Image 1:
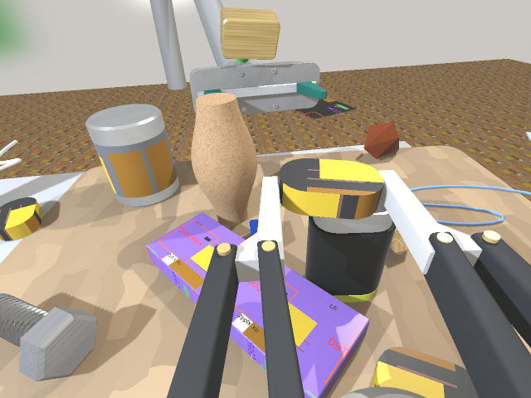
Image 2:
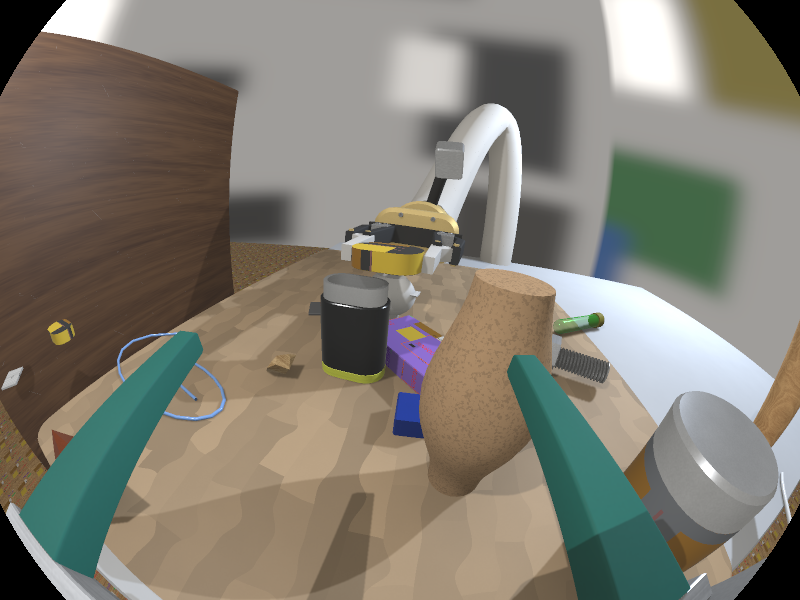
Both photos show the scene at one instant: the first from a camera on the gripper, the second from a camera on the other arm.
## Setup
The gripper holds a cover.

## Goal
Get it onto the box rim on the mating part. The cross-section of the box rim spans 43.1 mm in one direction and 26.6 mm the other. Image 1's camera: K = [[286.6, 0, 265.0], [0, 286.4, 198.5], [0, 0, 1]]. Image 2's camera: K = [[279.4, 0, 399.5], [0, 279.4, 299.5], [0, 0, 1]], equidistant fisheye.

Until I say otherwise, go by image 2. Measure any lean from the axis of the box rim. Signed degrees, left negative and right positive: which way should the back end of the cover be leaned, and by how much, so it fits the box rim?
+2°
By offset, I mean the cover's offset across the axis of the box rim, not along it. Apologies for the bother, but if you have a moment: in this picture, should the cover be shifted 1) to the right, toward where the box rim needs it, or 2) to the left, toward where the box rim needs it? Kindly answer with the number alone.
2
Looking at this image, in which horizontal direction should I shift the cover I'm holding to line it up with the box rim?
To the left.
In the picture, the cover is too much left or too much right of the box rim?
Too much right
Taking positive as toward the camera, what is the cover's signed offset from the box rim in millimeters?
-4.8 mm
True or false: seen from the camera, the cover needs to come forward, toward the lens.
True
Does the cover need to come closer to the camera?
Yes.
